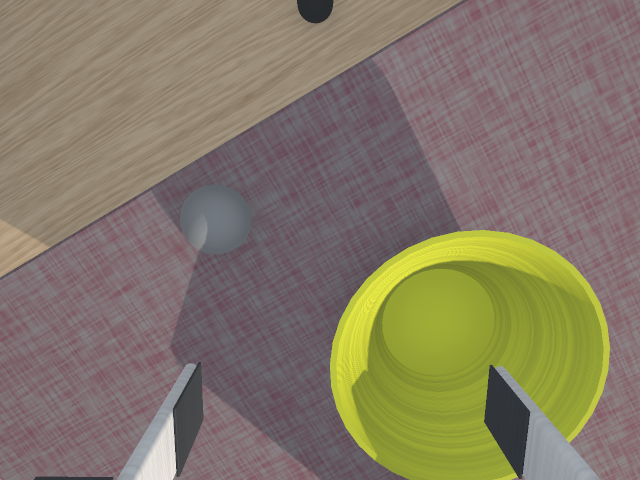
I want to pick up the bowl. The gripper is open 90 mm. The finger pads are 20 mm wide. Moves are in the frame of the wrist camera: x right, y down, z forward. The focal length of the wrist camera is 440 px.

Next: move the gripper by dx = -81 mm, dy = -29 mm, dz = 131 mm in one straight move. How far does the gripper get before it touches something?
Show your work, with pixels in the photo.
Path of the gripper's tip: (345, 392) to (201, 271)
Height above the table: 166 mm to 31 mm
Nothing is in the way.
Answer: All the way

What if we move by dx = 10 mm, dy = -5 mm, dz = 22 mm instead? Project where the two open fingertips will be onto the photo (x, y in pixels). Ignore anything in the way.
(247, 356) and (492, 359)

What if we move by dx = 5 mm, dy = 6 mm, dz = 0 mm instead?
(219, 410) and (503, 412)
